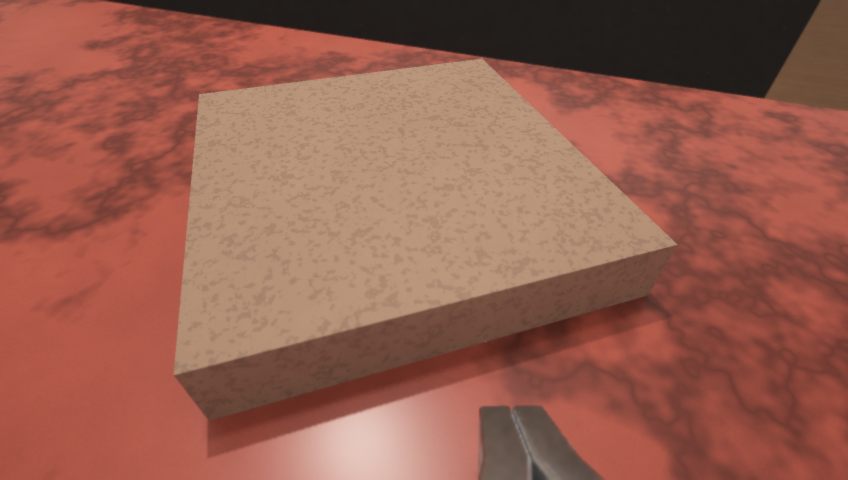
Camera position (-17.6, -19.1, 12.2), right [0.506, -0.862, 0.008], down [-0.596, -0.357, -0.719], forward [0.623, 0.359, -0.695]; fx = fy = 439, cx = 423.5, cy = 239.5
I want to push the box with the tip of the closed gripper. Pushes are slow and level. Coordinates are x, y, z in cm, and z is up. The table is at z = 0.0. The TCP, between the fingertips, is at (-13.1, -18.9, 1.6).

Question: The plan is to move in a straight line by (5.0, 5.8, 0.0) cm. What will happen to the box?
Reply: It slides along with almost no turn.

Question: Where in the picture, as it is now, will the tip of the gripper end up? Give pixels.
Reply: (412, 233)

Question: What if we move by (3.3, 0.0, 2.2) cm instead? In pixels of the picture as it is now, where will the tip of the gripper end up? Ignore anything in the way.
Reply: (575, 290)

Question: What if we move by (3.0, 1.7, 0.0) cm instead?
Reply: (494, 322)

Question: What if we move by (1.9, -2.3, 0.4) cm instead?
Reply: (635, 420)

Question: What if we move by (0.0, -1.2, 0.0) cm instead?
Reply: (561, 475)

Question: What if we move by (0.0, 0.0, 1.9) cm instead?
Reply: (524, 409)
